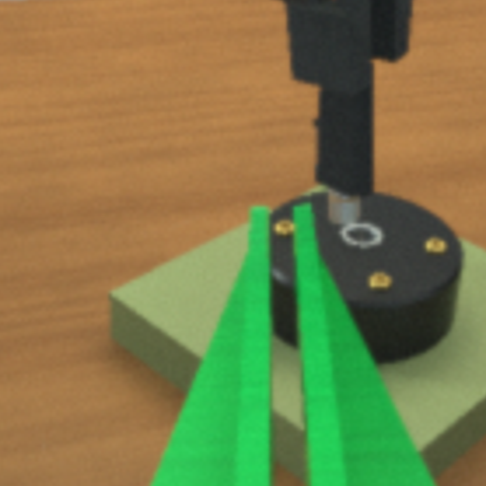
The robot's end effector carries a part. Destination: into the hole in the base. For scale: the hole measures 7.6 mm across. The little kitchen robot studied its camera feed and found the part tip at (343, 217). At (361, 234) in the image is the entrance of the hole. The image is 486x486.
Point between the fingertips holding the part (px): (351, 65)
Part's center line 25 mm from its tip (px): (345, 115)
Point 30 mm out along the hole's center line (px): (372, 135)
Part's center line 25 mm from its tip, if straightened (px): (352, 117)
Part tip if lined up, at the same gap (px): (371, 142)
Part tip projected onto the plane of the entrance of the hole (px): (334, 316)
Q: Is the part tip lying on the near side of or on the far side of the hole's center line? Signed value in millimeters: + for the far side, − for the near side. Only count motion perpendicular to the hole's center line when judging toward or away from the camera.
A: -36.9
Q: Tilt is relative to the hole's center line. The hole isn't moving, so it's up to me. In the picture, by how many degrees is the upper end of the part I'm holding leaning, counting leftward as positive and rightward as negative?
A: 4°
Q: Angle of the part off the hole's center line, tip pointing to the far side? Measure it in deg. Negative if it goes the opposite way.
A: -1
